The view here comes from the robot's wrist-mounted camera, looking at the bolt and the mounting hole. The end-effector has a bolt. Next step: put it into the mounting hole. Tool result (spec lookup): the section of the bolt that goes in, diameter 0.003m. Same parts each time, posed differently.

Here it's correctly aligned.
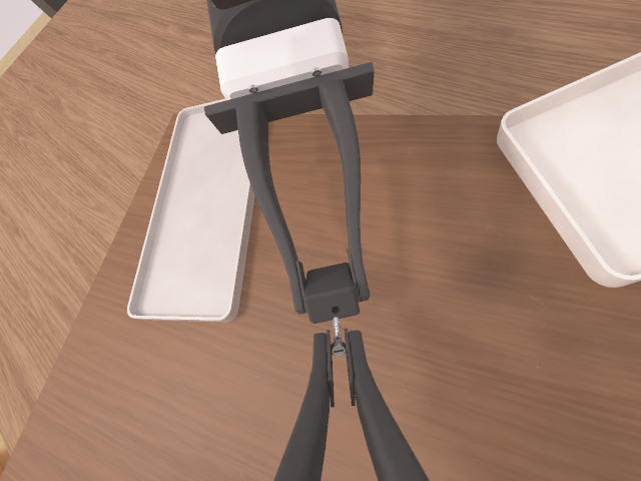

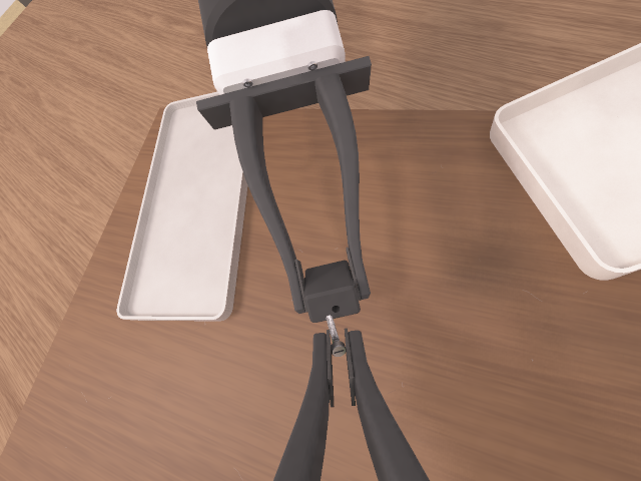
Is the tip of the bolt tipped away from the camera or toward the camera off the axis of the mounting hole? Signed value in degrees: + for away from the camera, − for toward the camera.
-4
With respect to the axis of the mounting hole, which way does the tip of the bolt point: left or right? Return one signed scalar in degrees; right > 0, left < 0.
-6

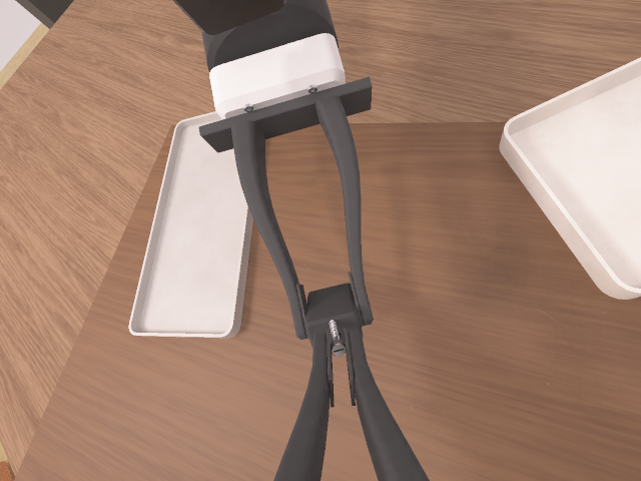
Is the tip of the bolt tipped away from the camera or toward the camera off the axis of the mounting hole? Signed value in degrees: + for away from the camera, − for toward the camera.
4
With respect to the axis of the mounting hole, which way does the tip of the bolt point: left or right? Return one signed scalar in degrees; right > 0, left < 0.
-5
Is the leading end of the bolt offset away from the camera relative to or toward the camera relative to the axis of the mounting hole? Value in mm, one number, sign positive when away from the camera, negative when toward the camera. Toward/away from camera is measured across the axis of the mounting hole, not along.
-7.3

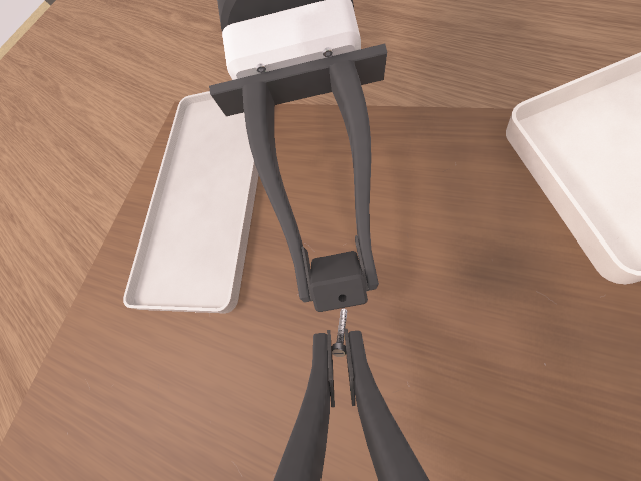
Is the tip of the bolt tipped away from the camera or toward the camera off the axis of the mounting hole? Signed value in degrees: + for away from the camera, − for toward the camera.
-17
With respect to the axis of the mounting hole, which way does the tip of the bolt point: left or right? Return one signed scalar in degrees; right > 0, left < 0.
11
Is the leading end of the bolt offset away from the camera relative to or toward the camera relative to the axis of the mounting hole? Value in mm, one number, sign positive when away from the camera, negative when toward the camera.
2.8

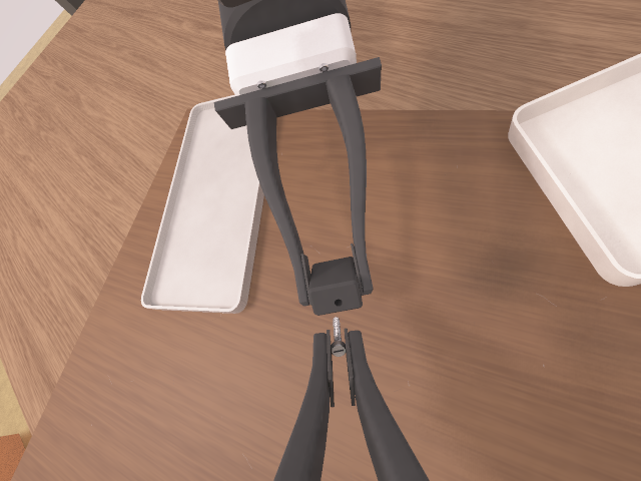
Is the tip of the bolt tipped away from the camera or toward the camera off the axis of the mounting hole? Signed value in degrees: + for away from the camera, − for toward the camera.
1
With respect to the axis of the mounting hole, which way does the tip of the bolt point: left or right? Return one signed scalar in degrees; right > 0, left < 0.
-2
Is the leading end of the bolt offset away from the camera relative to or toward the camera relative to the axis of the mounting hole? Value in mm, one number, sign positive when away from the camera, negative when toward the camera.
1.5

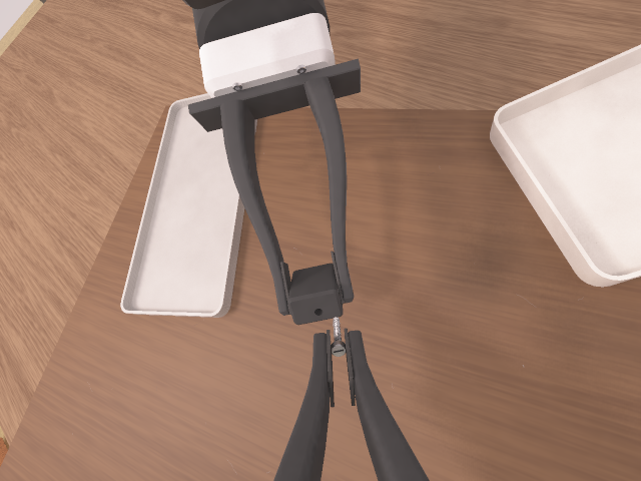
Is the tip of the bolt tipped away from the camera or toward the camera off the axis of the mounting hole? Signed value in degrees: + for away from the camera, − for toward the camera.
2
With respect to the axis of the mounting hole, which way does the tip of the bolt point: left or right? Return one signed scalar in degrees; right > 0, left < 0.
0
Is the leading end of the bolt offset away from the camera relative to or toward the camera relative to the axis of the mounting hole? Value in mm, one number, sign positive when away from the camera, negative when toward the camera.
-1.2

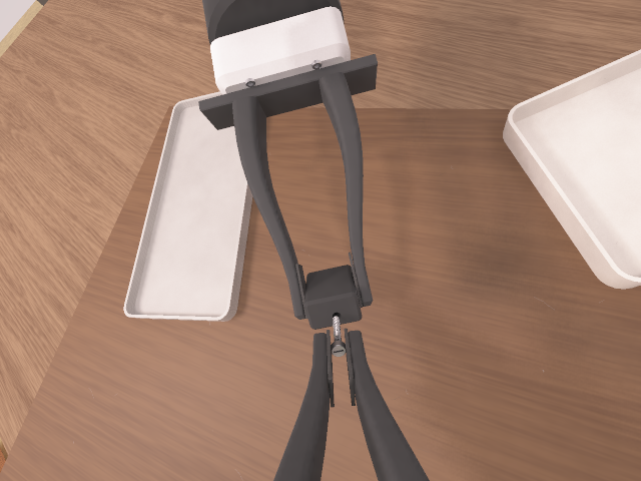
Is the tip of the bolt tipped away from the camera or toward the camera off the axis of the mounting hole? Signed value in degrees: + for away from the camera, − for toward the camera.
0
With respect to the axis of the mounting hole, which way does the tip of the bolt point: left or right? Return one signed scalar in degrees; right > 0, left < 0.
0
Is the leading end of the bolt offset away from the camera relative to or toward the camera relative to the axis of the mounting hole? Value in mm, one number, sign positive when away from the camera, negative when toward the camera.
0.1

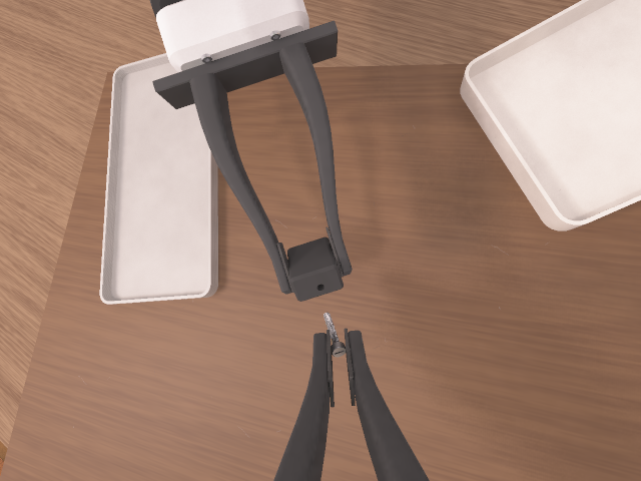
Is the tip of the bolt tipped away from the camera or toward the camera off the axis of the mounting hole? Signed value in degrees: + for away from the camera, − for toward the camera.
-2
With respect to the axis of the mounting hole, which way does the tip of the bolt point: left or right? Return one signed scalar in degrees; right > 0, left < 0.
-4
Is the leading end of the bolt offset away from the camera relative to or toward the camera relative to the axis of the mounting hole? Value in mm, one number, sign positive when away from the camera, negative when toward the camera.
1.3
